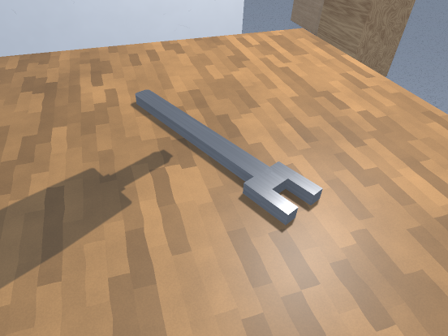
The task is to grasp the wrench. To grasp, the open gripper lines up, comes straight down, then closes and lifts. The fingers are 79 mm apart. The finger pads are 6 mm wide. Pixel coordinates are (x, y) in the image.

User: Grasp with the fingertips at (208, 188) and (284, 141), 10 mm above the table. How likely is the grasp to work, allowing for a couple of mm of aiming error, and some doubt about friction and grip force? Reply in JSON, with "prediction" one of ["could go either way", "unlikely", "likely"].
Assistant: {"prediction": "could go either way"}
